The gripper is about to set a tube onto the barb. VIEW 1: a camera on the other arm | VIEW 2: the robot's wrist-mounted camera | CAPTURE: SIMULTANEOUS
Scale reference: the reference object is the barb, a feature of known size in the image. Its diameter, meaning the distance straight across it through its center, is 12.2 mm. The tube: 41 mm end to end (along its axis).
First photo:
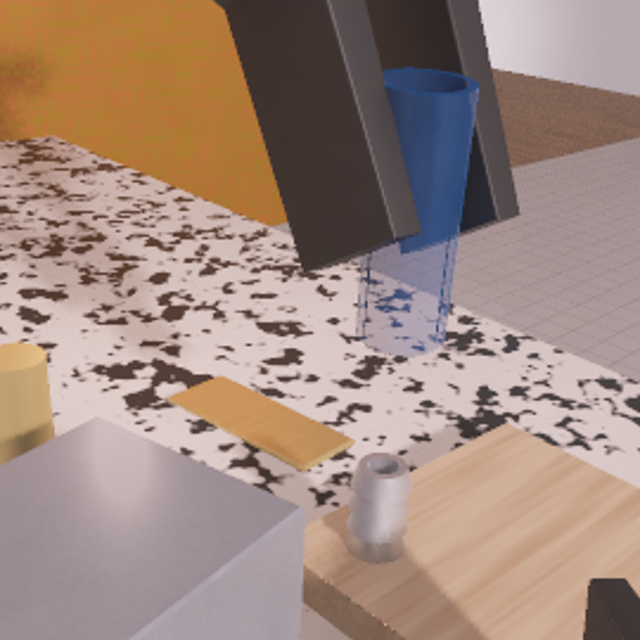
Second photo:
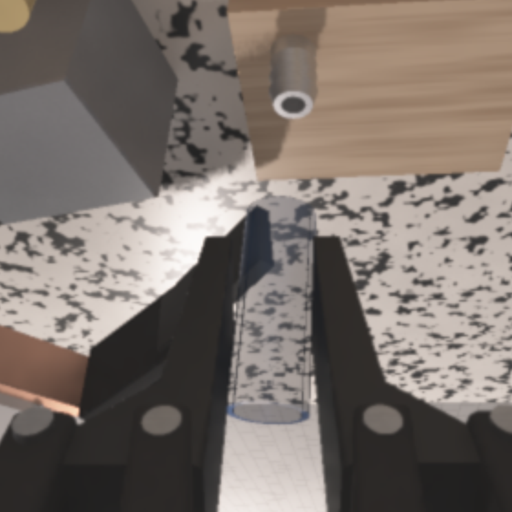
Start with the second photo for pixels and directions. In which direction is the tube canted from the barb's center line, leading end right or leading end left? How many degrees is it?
right, 3.0 deg

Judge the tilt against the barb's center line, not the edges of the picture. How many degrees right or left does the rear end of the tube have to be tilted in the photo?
3.0° right.

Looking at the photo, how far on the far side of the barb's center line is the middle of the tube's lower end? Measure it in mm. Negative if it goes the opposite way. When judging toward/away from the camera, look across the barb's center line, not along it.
3.6

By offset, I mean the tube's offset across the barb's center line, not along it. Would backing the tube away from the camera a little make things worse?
Yes

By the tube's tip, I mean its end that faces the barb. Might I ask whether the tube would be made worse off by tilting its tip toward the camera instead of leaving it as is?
Yes

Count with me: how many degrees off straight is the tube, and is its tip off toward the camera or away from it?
3.2 degrees, toward the camera.

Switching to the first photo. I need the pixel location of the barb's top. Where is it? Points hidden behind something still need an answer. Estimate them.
(383, 465)

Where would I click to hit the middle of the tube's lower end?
(400, 335)

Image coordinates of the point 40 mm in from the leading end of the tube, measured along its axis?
(425, 90)

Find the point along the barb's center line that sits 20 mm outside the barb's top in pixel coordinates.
(392, 372)

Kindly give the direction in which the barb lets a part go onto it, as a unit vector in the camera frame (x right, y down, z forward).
[-0.07, 0.85, 0.52]

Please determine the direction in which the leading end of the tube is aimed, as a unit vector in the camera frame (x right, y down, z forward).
[-0.06, 0.81, 0.59]

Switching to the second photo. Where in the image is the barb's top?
(293, 105)

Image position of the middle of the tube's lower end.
(281, 213)

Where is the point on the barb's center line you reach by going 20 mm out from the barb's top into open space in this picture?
(293, 170)

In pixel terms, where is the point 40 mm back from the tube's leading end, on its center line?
(267, 406)

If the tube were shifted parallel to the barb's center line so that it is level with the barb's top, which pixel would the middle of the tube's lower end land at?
(282, 115)

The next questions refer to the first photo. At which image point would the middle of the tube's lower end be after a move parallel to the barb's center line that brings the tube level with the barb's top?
(385, 478)
